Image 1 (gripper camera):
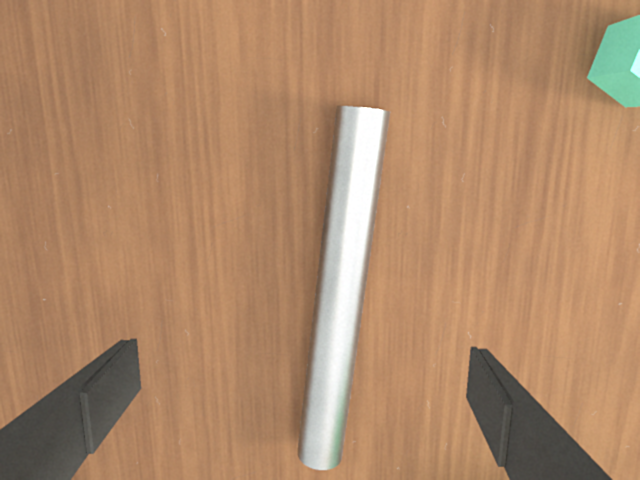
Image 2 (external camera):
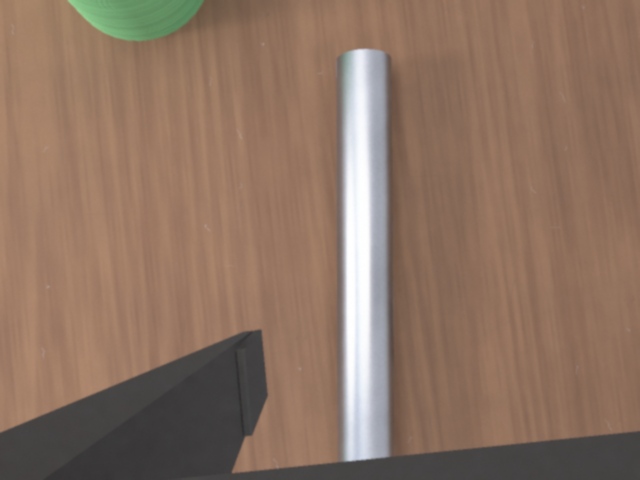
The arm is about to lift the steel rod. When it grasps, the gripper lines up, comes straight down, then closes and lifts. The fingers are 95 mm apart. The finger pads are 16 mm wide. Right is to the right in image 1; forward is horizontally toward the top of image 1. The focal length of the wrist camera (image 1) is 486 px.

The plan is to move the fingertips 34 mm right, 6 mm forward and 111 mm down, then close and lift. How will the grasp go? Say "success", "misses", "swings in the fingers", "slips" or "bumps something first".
swings in the fingers

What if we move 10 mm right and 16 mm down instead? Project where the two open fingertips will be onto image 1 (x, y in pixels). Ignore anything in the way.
[190, 339] and [486, 346]
